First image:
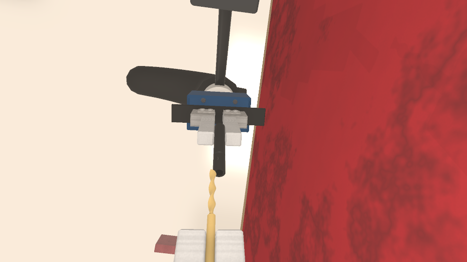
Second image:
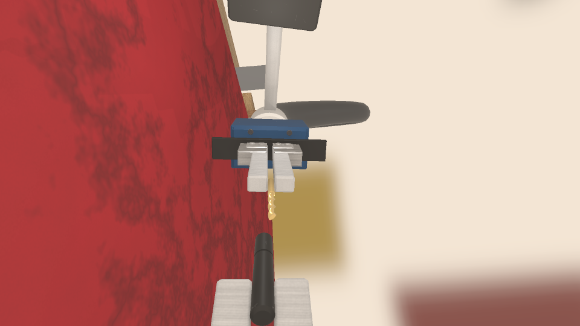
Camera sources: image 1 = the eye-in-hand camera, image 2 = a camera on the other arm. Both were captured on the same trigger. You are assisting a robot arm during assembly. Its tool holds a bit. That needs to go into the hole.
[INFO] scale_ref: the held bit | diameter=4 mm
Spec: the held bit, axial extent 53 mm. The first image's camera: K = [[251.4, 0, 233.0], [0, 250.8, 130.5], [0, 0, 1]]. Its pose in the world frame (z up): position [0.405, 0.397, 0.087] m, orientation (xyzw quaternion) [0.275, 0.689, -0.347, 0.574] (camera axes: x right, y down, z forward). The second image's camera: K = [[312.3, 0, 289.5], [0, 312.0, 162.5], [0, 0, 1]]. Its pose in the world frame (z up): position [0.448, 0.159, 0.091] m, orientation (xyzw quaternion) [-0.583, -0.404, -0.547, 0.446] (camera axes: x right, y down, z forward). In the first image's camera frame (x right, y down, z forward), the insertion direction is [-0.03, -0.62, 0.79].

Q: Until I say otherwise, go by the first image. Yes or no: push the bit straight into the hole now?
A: No. Move the bit 0.0037 m to the right and 0.0086 m away from the viewer. Then push it straight in.
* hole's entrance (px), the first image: [219, 172]
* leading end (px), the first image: [213, 171]
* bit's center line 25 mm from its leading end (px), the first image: [211, 207]
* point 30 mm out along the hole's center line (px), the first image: [218, 214]
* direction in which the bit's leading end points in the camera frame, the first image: [-0.04, -0.62, 0.79]
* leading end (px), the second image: [272, 217]
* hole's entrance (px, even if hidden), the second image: [263, 240]
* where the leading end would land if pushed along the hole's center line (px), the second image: [272, 223]
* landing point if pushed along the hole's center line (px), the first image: [213, 162]
